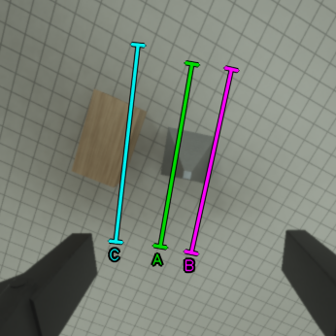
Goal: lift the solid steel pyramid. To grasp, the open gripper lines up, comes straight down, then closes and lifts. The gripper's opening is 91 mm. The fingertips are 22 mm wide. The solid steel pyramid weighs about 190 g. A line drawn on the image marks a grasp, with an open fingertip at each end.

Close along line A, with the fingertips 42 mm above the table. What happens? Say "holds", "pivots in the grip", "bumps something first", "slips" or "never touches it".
holds
